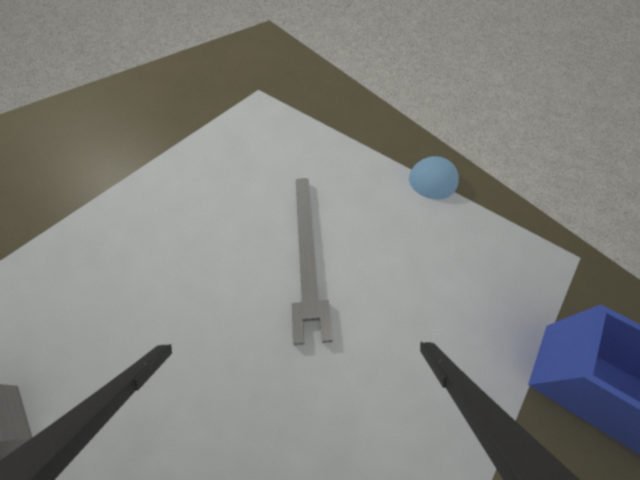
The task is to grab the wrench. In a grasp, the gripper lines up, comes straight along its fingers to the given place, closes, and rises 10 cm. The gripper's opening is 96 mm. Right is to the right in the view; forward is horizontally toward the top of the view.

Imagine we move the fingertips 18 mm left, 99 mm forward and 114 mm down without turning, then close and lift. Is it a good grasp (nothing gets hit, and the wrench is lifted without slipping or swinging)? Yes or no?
Yes

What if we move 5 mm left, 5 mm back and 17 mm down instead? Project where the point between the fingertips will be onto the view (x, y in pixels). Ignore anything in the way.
(286, 366)

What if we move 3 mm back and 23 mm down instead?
(299, 363)

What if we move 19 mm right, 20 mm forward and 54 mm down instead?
(337, 329)
